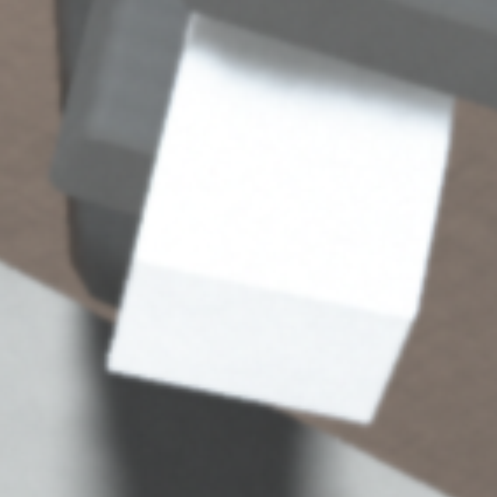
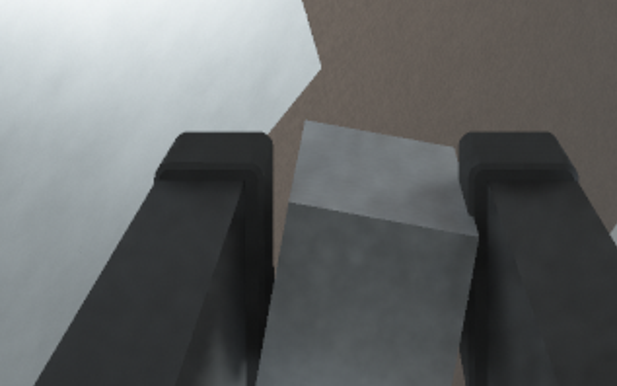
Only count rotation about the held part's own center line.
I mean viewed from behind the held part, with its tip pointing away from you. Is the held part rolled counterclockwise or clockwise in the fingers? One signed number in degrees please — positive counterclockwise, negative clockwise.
-10
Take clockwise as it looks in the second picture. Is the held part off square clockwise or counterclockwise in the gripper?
clockwise
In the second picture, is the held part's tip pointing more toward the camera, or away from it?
away
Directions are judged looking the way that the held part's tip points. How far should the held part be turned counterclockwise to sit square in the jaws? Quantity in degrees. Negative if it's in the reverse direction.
10
